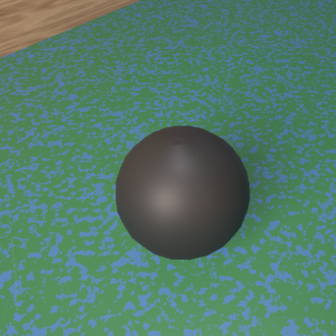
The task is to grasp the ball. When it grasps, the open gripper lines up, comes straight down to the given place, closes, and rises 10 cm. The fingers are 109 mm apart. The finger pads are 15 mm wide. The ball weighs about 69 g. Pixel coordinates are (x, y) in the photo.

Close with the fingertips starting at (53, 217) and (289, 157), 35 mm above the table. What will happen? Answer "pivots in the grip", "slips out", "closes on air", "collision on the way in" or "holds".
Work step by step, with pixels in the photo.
Way in: clear.
The fingers overlap it by 26 mm from their tips.
Width at the pads: 58 mm
Once gripped, the pads press on it about 10° from head-on.
Weight: about 69 g
Center of mass: (183, 192), 1 mm horizontally from the middle of where it's gripped
The pads can hold that.
Answer: holds
